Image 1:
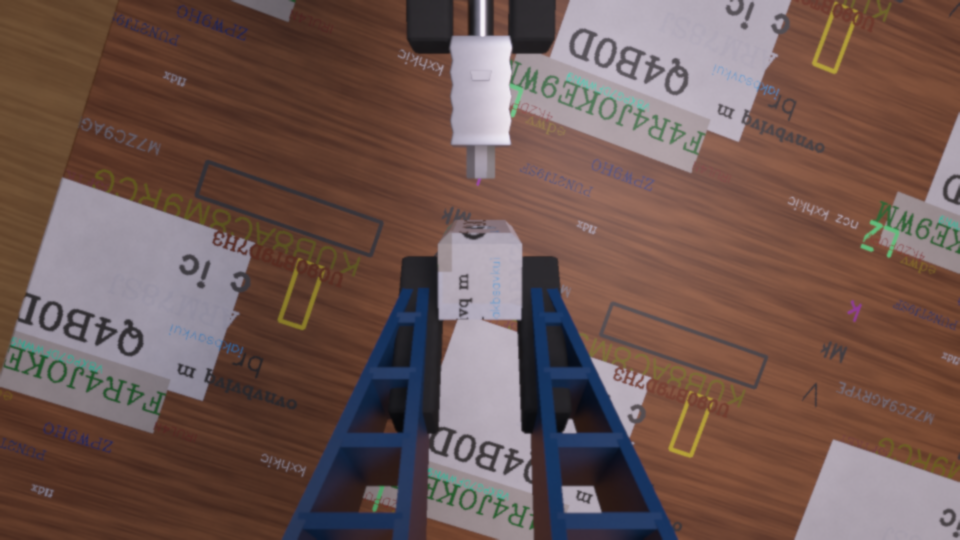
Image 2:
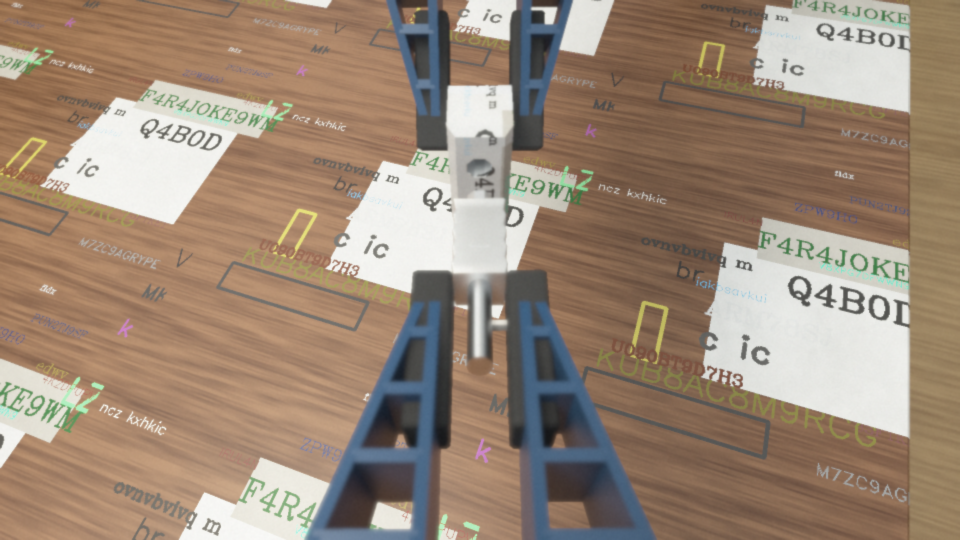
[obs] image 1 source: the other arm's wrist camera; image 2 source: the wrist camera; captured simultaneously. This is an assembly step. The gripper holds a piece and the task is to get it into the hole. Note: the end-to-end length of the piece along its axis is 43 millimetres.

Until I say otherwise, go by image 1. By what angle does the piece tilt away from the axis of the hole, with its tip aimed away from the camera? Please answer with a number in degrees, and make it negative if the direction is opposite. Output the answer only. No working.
0

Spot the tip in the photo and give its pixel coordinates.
[480, 178]

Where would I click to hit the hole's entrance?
[480, 227]

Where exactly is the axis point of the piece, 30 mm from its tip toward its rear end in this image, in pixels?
[480, 19]

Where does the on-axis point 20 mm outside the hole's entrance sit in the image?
[480, 125]

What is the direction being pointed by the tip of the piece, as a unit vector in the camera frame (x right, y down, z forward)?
[0.00, 0.99, 0.17]

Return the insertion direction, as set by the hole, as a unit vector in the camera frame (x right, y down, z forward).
[0.00, 0.99, 0.17]

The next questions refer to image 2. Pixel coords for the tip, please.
[479, 198]

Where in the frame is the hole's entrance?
[479, 168]

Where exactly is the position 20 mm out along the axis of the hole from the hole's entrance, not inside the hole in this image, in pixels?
[479, 232]

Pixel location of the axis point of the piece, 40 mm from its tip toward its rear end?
[479, 351]

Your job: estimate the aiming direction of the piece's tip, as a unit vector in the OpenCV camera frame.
[0.00, -0.82, 0.58]

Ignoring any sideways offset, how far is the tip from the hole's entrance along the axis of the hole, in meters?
0.0098 m

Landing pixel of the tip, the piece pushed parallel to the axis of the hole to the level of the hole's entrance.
[479, 168]

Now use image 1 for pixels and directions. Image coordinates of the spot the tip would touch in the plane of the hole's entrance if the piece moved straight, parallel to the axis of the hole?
[480, 227]
